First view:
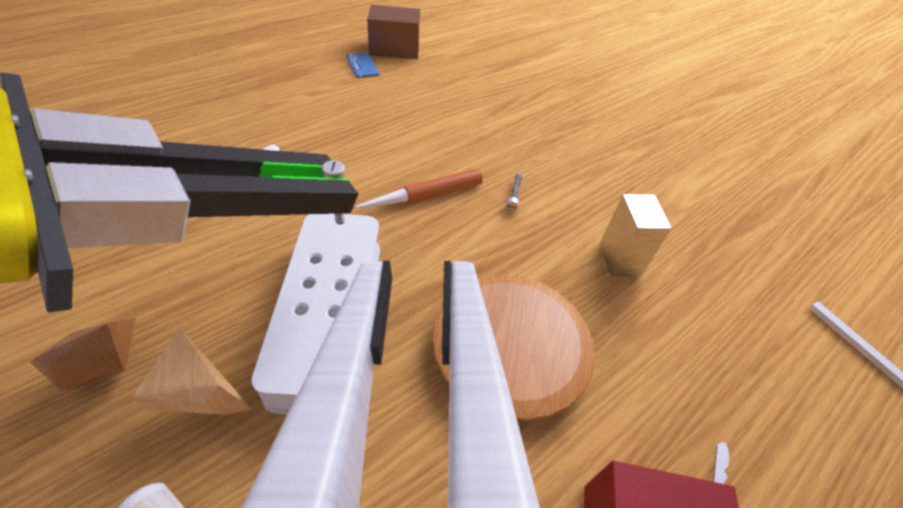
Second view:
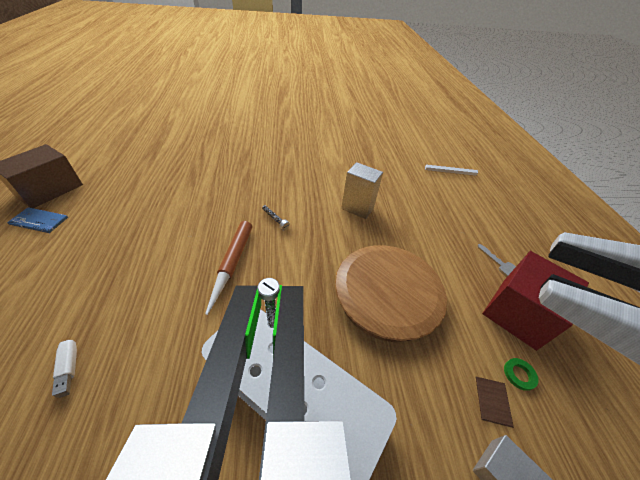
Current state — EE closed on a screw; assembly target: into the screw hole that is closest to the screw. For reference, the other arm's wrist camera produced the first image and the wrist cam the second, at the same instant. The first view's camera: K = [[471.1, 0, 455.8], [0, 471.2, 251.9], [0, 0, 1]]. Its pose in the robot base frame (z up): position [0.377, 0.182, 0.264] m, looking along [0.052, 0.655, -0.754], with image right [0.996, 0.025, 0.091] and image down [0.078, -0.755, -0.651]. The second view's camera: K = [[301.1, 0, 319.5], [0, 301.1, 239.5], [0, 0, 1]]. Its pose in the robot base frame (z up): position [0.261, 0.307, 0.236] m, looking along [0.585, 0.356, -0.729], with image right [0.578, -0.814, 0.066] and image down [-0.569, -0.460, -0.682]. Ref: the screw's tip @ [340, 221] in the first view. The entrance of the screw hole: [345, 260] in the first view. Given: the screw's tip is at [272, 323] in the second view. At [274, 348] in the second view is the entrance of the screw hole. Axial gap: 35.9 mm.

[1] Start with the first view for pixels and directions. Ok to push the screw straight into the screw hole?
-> Yes. It's lined up and straight, so slide it straight in.
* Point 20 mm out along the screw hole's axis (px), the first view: [342, 239]
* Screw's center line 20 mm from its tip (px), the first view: [337, 196]
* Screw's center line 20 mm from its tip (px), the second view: [270, 307]
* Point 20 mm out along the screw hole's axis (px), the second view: [273, 335]
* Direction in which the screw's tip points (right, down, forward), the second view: [-0.07, 0.68, 0.73]
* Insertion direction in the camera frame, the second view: [-0.07, 0.68, 0.73]
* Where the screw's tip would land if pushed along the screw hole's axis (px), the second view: [274, 348]
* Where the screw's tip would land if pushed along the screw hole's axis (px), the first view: [345, 260]
